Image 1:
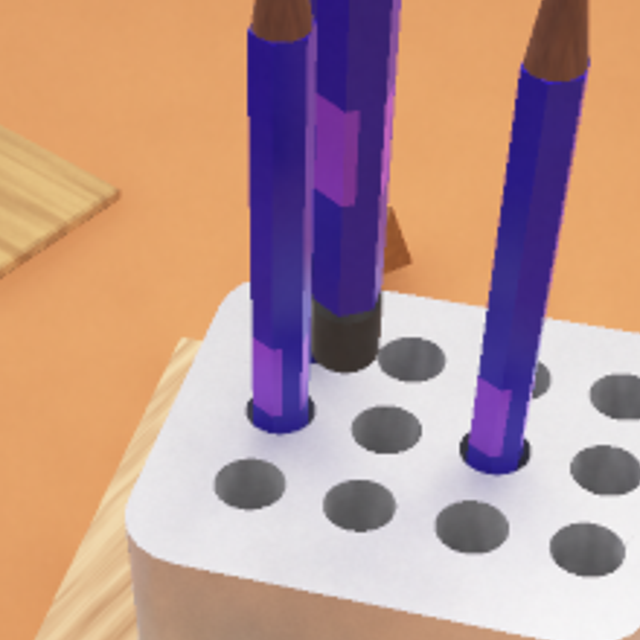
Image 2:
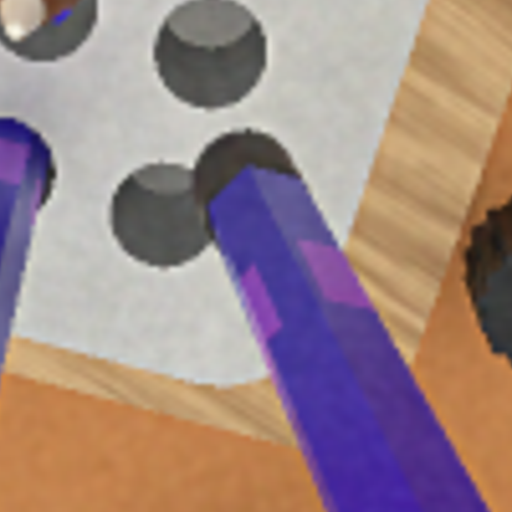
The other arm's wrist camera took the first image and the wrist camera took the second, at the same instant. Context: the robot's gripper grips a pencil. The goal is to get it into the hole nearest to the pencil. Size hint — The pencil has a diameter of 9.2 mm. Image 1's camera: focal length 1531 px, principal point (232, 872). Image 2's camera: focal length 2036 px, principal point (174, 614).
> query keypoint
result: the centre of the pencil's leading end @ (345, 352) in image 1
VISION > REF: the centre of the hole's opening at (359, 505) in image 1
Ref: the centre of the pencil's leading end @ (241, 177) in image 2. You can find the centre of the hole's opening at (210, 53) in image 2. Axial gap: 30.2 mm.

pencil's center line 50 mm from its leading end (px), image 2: (354, 411)
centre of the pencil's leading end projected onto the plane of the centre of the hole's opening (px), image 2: (236, 87)
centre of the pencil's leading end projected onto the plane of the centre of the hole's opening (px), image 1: (337, 517)
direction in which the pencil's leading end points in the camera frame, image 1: [0.04, 0.42, 0.91]
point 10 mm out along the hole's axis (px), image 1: (362, 454)

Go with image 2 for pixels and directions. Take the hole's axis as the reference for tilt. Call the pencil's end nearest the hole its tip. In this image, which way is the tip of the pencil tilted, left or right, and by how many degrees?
Left, 7.6 degrees

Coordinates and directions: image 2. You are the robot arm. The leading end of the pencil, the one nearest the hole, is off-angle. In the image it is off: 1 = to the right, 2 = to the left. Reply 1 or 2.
2
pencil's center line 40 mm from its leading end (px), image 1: (356, 88)
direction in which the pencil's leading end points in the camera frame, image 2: [-0.12, -0.49, 0.86]

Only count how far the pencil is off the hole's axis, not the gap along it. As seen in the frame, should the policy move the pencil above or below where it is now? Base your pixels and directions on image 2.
Above

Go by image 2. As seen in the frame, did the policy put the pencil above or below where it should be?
Below
